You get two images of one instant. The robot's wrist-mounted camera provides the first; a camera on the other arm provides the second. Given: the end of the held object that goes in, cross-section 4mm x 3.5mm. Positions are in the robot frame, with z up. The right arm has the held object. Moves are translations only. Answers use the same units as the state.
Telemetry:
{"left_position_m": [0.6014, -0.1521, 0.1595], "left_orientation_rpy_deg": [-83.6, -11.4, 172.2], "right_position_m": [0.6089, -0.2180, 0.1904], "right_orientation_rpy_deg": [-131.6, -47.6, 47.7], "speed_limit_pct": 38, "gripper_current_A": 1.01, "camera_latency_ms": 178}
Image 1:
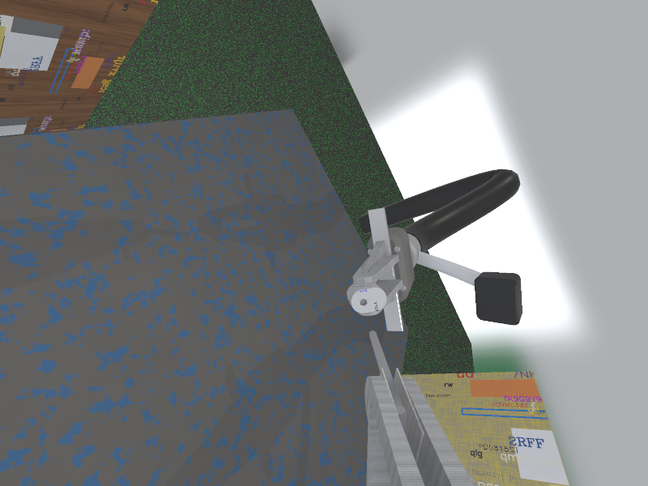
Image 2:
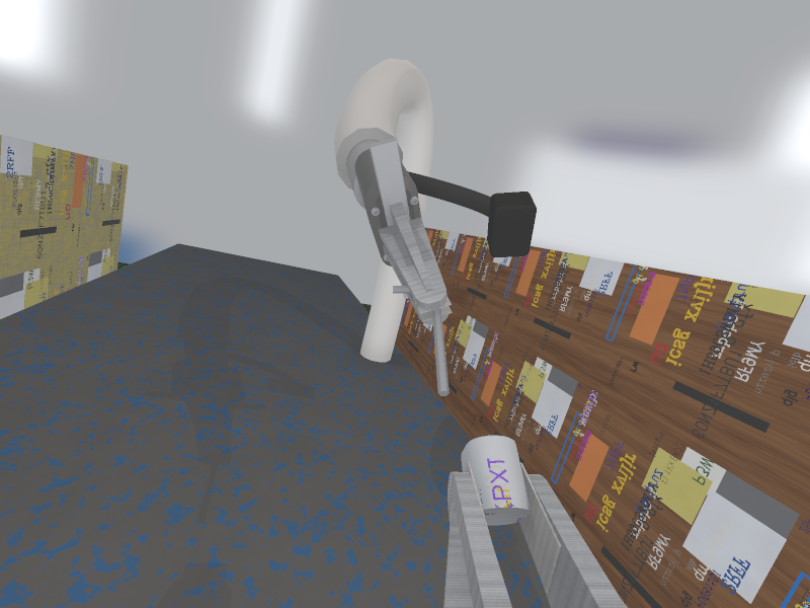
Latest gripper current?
1.01 A
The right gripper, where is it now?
[0.6089, -0.2180, 0.1904]
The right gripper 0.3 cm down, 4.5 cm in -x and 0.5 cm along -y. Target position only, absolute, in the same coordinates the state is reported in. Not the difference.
[0.5639, -0.2230, 0.1874]
